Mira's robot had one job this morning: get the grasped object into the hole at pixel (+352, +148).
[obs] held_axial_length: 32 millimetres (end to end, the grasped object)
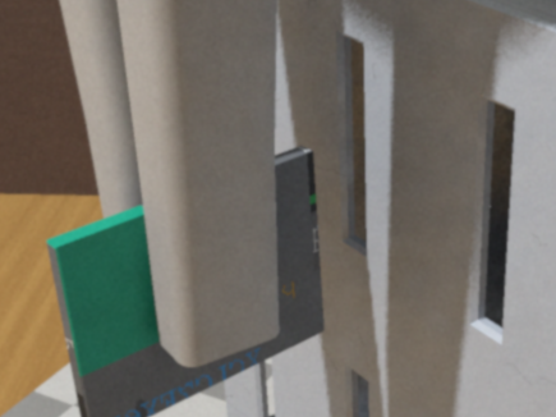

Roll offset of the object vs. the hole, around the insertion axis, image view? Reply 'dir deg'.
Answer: ccw 2
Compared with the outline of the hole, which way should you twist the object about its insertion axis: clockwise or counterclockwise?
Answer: Twist it clockwise.
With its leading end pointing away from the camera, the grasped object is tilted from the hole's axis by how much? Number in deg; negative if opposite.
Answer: 3
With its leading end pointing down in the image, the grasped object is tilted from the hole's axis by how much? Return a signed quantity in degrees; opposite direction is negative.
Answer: -2
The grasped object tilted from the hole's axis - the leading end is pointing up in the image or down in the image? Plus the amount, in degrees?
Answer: 2 degrees up
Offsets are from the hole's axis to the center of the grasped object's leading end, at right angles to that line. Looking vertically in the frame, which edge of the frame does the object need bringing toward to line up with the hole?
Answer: The top edge
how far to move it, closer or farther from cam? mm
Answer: closer, 5.3 mm
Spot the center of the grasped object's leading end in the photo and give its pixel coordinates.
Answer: [314, 241]
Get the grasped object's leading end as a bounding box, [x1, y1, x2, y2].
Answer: [302, 144, 325, 330]
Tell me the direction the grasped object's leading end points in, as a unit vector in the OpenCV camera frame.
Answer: [0.75, -0.35, 0.56]
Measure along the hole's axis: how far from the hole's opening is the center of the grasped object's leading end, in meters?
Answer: 0.0059 m
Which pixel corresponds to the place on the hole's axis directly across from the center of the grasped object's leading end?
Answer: [310, 162]
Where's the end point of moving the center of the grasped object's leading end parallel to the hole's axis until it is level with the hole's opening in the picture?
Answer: [354, 226]
